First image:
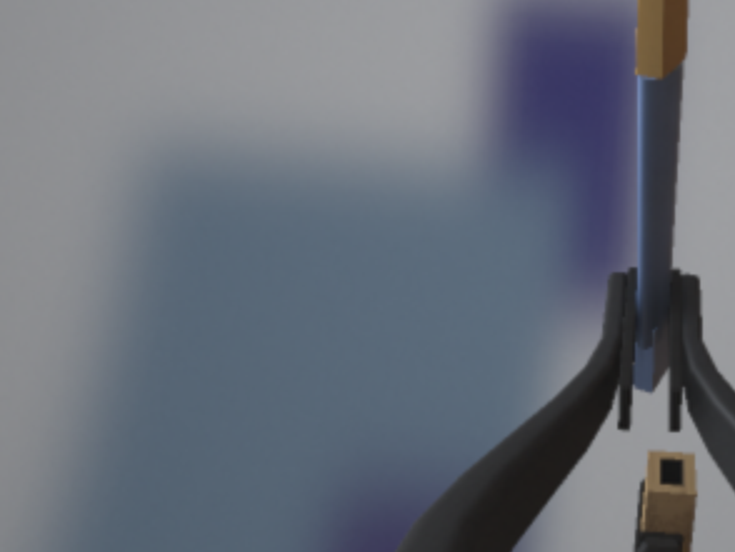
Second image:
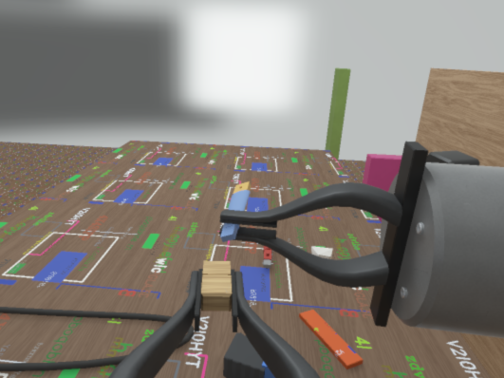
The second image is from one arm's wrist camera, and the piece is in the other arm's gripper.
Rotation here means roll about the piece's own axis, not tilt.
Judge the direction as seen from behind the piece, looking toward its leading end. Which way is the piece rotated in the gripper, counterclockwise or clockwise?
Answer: clockwise
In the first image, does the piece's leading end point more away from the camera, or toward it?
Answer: away
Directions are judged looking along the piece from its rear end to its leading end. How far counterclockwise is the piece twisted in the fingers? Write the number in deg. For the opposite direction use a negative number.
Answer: -22
